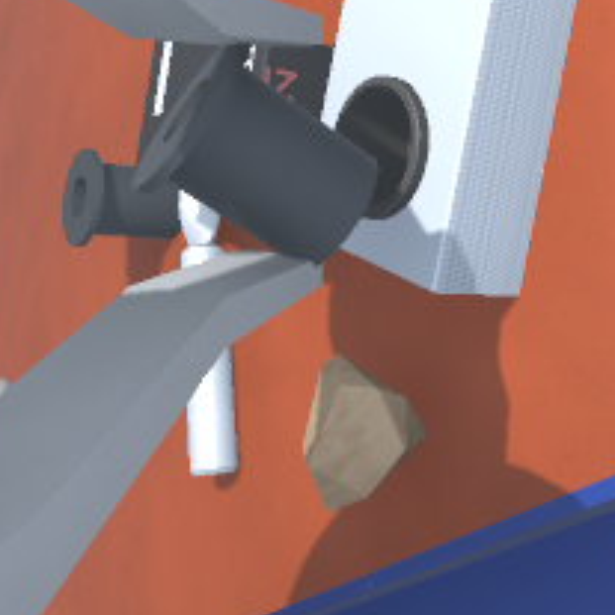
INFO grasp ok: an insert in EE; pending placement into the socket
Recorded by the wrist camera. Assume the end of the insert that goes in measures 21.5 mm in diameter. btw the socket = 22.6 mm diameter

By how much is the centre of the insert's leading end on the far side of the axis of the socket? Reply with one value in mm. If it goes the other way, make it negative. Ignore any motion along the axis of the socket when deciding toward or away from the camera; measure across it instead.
-7.0
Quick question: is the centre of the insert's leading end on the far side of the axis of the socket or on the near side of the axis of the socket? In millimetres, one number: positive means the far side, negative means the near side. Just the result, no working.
-7.0
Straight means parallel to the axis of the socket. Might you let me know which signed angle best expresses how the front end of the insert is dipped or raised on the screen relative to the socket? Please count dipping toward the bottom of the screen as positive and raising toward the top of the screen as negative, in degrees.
+26.0°
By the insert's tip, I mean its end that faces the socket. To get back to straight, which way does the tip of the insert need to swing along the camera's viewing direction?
Away from the camera
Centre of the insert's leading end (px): [336, 211]
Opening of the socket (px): [370, 146]
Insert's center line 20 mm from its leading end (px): [238, 145]
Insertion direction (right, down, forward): [0.82, 0.15, 0.54]
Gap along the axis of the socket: 10.7 mm
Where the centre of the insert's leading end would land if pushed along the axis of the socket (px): [387, 216]
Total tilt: 29.5°
